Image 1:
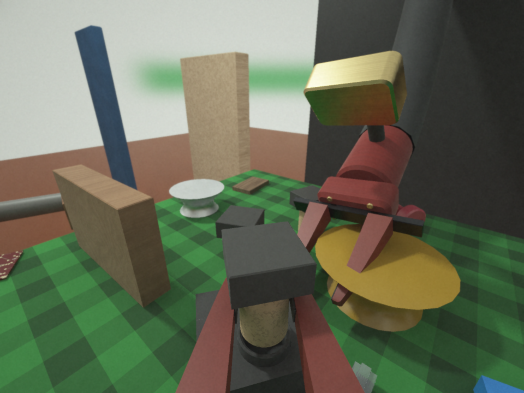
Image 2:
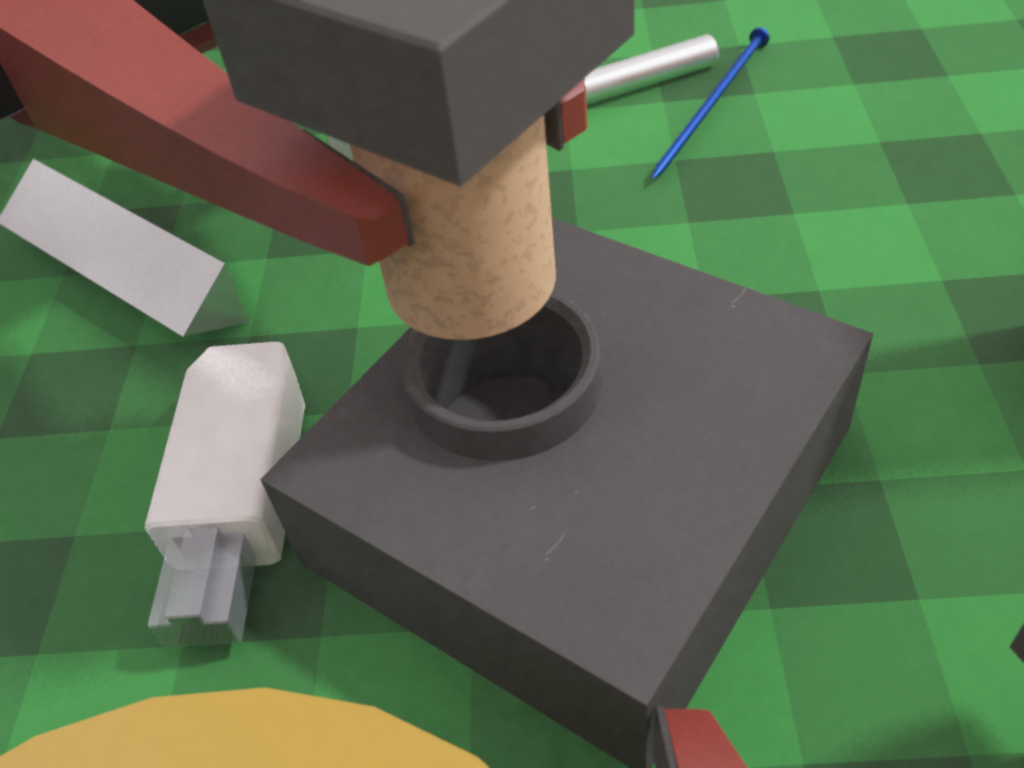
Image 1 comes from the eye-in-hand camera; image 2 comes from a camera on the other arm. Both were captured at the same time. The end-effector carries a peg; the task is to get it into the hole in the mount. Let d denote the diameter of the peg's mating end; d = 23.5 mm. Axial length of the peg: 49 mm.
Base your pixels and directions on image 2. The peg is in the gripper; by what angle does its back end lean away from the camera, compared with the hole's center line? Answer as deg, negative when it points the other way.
0
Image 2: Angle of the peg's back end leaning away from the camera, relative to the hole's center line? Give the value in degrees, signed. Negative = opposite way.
0
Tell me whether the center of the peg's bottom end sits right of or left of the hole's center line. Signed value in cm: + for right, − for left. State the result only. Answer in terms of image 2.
-0.23
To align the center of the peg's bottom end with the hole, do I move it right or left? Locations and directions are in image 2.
right
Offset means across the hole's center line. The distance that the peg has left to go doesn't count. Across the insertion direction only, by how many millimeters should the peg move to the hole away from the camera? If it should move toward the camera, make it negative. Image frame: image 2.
-4.2 mm
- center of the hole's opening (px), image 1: [264, 330]
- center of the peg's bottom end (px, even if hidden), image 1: [263, 326]
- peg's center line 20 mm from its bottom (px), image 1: [263, 296]
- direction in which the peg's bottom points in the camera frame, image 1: [0.00, 0.91, 0.41]
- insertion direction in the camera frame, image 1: [0.00, 0.91, 0.40]
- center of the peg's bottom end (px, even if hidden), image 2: [471, 285]
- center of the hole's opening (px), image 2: [499, 351]
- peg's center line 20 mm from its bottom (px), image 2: [452, 166]
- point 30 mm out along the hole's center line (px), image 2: [473, 182]
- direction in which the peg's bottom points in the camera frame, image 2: [0.09, 0.66, 0.74]
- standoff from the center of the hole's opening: 0.97 cm
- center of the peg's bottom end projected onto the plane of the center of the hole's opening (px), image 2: [480, 333]
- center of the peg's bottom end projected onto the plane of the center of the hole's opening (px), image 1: [263, 339]
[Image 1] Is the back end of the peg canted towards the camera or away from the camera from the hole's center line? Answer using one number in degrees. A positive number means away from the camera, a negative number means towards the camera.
0
